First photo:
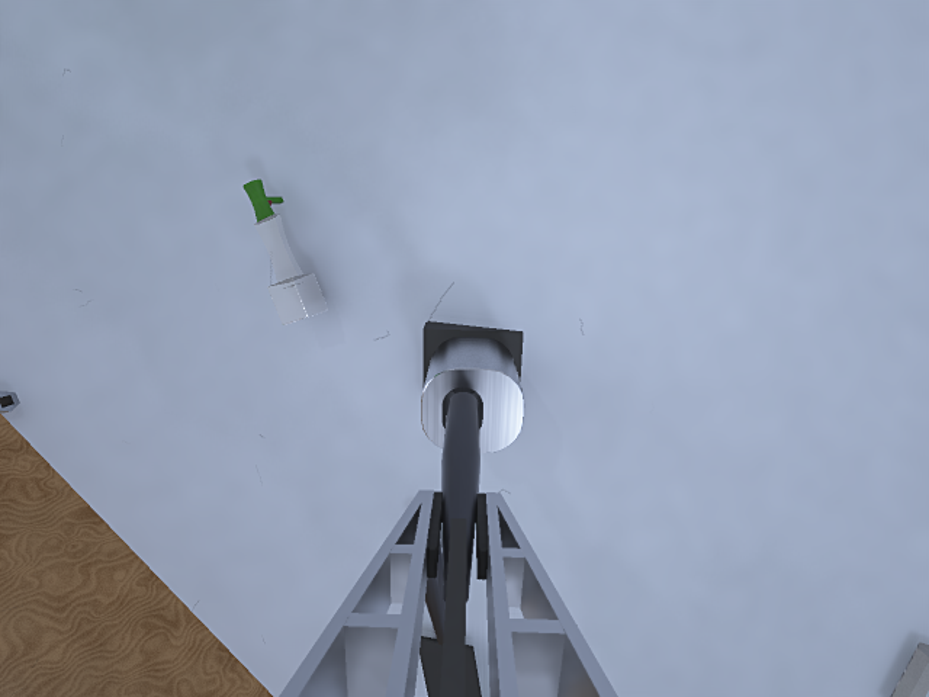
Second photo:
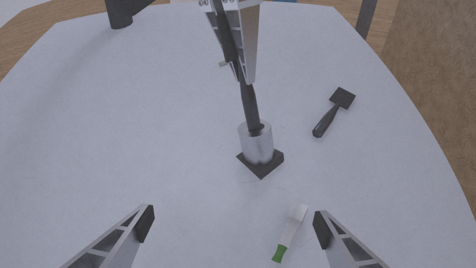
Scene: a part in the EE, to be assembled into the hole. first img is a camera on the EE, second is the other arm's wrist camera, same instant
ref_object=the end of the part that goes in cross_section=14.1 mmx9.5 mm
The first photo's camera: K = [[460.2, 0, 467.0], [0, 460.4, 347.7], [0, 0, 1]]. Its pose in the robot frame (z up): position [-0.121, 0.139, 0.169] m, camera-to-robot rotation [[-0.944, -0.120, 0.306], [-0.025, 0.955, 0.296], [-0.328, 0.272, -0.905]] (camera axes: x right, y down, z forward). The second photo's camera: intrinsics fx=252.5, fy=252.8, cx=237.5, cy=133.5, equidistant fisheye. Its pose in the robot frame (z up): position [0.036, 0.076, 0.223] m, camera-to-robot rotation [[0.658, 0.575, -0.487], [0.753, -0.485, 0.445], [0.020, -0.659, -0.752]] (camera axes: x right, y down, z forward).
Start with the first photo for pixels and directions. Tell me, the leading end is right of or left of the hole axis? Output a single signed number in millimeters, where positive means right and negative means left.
0
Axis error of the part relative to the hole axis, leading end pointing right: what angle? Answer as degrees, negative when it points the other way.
0
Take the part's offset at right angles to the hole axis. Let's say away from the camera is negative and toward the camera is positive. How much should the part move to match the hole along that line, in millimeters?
-2 mm
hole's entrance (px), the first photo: (462, 413)
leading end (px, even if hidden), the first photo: (463, 407)
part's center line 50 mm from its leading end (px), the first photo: (459, 504)
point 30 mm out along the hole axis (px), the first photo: (460, 462)
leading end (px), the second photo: (254, 128)
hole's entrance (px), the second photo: (256, 127)
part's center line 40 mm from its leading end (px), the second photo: (247, 92)
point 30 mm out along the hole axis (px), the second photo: (251, 101)
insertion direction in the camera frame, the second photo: [0.19, 0.81, 0.55]
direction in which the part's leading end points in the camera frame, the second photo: [0.19, 0.81, 0.55]
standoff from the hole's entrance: 0 mm
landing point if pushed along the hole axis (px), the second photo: (254, 128)
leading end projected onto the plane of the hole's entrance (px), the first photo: (463, 407)
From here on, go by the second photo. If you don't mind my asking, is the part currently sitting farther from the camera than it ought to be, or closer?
closer
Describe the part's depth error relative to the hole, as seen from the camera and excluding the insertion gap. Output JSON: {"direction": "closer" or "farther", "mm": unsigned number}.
{"direction": "closer", "mm": 1}
